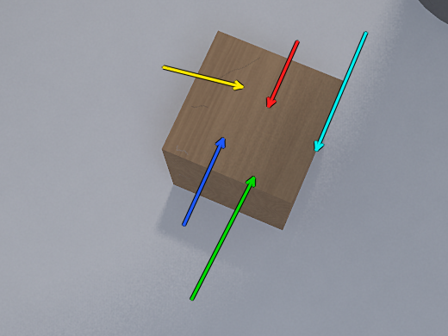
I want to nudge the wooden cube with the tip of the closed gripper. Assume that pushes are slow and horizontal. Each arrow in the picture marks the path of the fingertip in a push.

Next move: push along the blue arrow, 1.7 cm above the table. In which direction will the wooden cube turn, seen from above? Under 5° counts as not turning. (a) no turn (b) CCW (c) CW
c

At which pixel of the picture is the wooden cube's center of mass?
(252, 136)

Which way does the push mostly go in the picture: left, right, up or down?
up
